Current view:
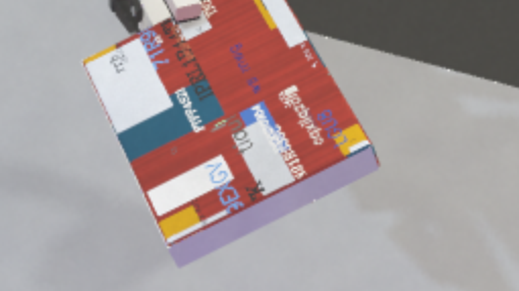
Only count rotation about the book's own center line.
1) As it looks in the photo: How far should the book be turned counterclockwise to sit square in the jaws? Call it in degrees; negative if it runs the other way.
-19.6
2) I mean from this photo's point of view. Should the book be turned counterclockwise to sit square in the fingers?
no
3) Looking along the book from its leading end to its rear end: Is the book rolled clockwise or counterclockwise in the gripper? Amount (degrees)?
19.6° counterclockwise
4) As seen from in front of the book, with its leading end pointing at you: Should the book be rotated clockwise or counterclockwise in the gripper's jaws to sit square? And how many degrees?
19.6° clockwise
